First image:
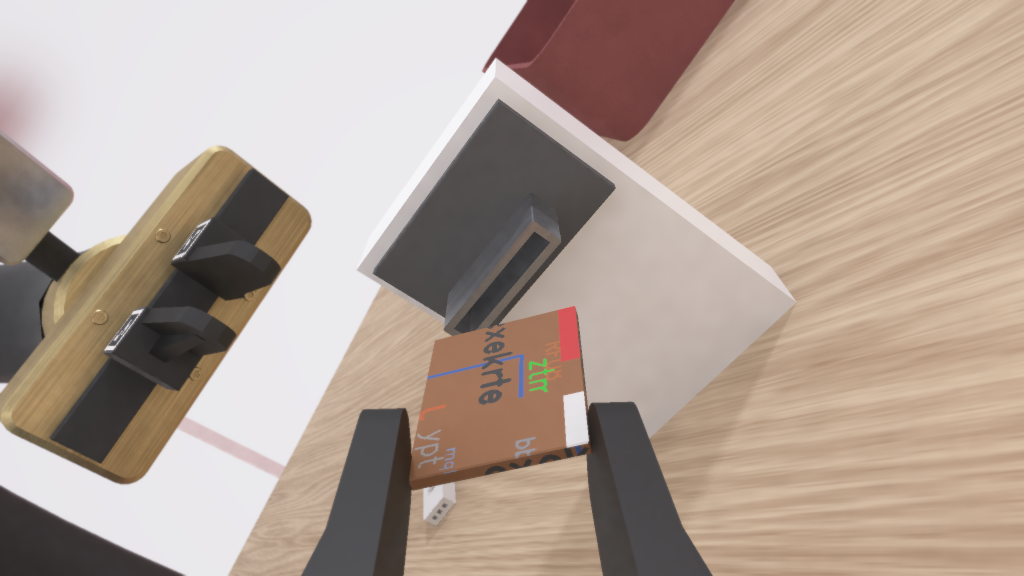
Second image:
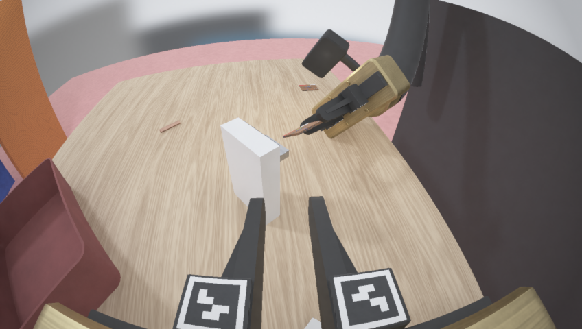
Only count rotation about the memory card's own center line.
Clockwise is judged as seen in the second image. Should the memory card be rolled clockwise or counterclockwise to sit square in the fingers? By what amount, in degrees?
Counterclockwise, 16.9°
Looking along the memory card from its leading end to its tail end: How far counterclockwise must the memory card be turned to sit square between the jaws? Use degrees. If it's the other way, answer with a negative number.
+16.9
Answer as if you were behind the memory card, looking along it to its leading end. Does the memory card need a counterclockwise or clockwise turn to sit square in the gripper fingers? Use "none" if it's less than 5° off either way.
Clockwise
